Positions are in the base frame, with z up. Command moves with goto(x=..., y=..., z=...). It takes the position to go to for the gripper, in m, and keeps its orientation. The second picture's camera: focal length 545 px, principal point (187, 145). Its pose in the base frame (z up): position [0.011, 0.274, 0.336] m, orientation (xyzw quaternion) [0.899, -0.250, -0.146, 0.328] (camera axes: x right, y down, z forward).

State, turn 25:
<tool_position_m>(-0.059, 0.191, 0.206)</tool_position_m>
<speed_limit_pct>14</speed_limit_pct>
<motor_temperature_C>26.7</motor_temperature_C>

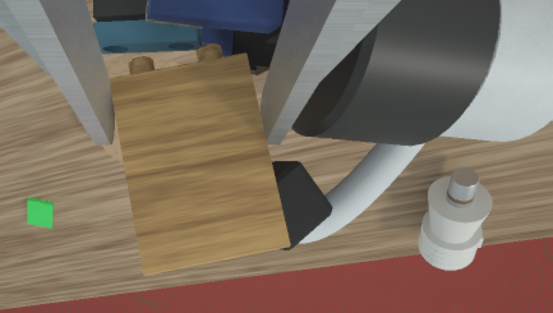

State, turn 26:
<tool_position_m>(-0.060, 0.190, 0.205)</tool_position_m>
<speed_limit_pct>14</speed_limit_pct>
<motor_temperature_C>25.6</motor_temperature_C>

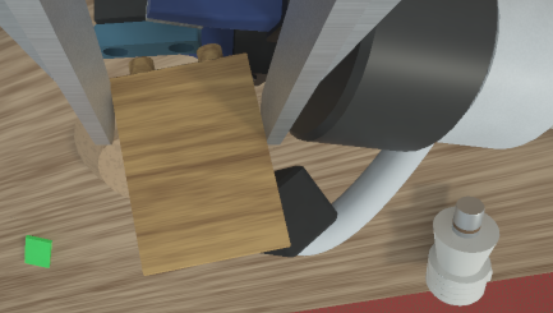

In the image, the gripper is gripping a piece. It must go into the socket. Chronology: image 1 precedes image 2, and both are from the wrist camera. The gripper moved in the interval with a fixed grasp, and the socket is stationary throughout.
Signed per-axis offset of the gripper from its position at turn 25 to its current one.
(-0.001, -0.001, -0.001)

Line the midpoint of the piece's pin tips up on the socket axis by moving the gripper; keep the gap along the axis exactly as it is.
goto(x=-0.070, y=0.191, z=0.202)
